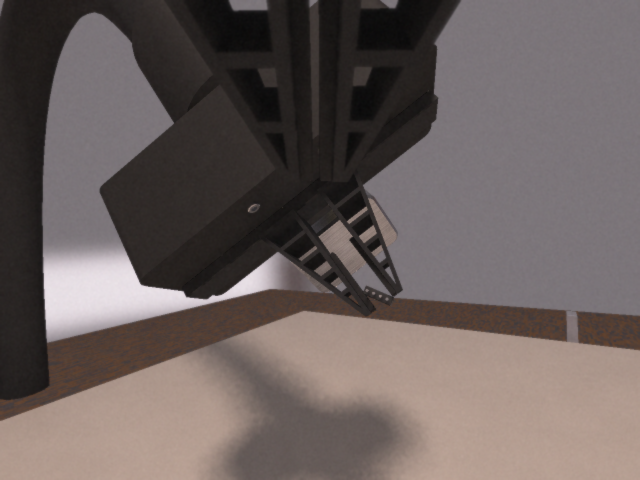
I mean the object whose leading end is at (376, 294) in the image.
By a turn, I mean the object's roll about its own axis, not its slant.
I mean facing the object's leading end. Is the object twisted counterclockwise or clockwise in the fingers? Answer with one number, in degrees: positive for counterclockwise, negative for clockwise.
30
